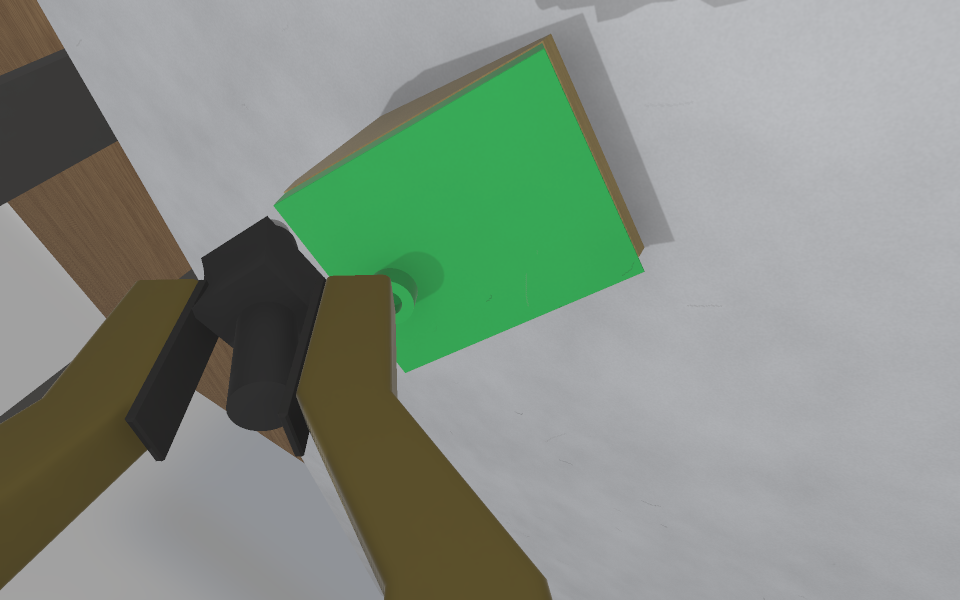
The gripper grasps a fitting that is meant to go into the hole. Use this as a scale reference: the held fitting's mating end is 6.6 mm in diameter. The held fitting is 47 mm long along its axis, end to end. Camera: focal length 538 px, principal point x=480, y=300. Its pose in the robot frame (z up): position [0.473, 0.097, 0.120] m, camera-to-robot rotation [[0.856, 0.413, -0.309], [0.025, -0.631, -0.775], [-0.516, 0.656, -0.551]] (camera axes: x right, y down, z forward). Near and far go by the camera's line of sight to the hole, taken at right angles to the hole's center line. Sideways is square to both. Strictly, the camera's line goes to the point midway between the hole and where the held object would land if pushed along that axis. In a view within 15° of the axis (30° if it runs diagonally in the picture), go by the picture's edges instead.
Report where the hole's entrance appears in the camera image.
x=388, y=303
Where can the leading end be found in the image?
x=272, y=233
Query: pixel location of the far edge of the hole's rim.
x=382, y=313
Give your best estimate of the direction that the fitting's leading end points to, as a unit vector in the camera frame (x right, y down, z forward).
[-0.28, -0.56, 0.78]
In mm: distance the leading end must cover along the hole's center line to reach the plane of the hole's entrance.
28 mm
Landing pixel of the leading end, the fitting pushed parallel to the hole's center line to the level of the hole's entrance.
x=315, y=184
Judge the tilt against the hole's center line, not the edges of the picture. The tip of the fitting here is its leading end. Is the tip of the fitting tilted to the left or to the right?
The tip is tilted to the left.
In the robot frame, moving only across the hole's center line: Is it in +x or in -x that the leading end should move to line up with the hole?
+x
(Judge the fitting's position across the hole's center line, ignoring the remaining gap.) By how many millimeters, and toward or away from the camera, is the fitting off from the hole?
21 mm toward the camera.
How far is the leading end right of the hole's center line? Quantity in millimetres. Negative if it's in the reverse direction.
-30
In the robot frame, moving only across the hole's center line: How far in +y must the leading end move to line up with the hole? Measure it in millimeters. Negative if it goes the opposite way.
-31
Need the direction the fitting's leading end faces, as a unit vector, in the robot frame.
[-0.71, -0.26, -0.65]
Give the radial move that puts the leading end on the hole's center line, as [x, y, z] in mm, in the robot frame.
[18.9, -30.8, 1.9]
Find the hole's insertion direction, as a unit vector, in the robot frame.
[-0.44, -0.32, -0.84]
